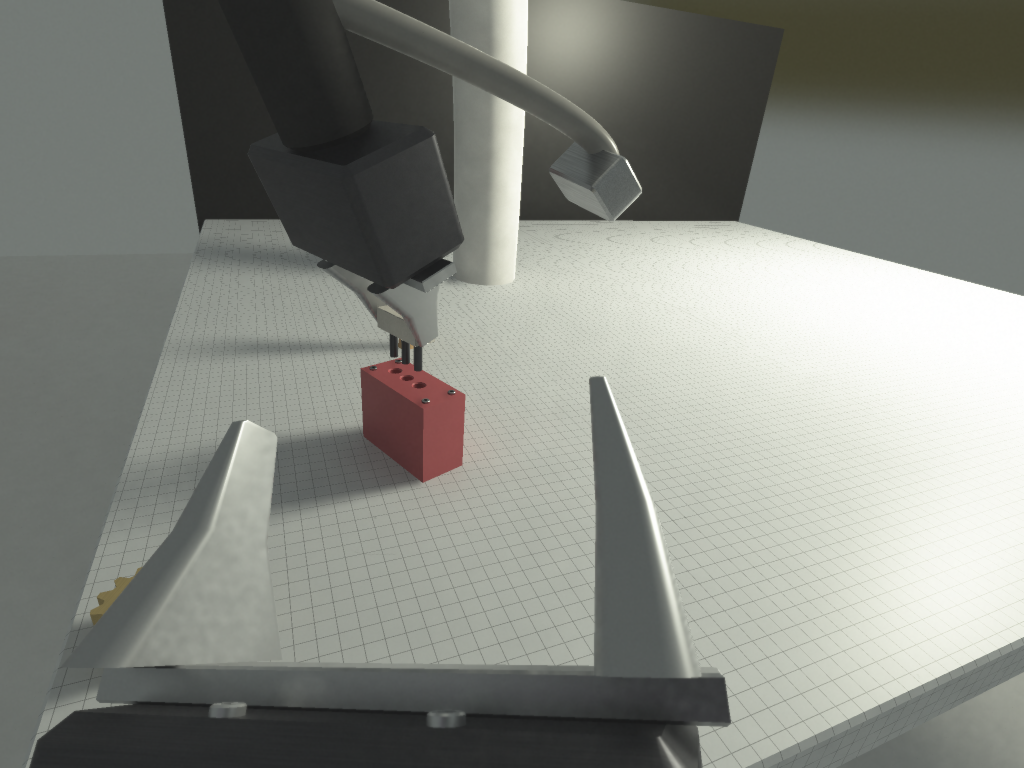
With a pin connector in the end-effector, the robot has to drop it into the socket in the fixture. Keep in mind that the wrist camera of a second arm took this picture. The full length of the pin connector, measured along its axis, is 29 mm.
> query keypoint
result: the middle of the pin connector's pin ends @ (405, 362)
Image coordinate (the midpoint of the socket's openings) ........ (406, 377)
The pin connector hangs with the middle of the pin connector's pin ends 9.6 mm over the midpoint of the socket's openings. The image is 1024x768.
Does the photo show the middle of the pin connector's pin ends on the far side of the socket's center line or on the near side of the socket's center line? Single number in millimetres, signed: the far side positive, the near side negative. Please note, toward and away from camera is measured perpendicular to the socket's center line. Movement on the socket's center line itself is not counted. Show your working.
Lower end at (405, 362), socket at (406, 377)
Gap along the axis ≈ 9.6 mm
Pushed straight in, it lands at (405, 377)
Its miss has a component of 0.1 px to the near side
Scale that way ≈ 0.73 px/mm
Offset = 0.1 / 0.73 = 0.1 mm
Answer: -0.1
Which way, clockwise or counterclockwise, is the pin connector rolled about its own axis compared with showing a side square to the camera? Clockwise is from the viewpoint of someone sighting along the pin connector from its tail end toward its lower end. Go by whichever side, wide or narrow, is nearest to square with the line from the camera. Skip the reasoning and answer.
counterclockwise
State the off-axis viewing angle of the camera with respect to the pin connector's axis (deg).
67°
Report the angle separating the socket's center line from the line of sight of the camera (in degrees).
65°
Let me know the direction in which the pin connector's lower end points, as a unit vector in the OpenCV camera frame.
[-0.07, 0.90, 0.42]
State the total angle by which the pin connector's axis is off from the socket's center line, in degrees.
0°
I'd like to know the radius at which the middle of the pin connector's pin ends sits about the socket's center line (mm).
0.6 mm
